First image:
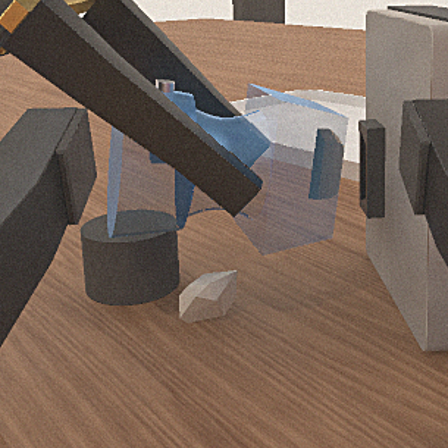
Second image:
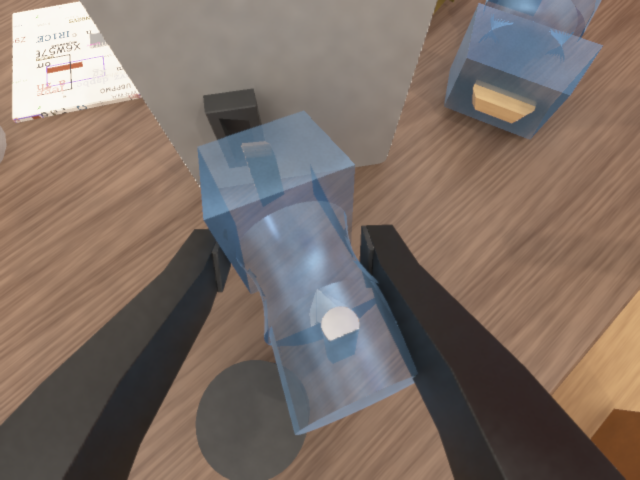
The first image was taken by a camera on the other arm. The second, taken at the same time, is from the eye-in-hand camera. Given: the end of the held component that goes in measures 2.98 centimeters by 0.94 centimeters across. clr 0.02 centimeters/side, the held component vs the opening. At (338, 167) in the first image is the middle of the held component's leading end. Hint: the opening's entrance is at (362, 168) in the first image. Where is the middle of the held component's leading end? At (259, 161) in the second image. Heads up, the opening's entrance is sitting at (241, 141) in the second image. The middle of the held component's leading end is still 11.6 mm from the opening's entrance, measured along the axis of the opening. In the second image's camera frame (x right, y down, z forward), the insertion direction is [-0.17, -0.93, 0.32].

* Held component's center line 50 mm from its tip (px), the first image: (217, 163)
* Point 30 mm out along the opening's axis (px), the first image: (291, 172)
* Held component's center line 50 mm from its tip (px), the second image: (310, 280)
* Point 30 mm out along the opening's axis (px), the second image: (250, 213)
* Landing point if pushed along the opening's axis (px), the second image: (255, 134)
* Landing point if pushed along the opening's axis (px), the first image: (366, 166)
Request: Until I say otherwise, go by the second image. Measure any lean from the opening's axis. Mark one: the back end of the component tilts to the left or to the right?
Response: right
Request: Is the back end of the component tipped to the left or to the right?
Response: right
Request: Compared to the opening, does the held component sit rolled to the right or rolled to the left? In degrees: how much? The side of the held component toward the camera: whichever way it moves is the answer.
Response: Left, 1°
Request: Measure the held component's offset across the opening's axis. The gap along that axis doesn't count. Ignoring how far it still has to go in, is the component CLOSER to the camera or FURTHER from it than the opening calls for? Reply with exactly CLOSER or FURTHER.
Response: CLOSER
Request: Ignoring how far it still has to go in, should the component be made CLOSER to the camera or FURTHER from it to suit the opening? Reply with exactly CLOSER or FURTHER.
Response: FURTHER
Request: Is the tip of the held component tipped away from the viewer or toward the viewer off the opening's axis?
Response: Away
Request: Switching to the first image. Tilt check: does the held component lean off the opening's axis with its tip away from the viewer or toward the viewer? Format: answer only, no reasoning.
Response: Away
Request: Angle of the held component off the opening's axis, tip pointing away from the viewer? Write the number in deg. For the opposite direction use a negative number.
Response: +14
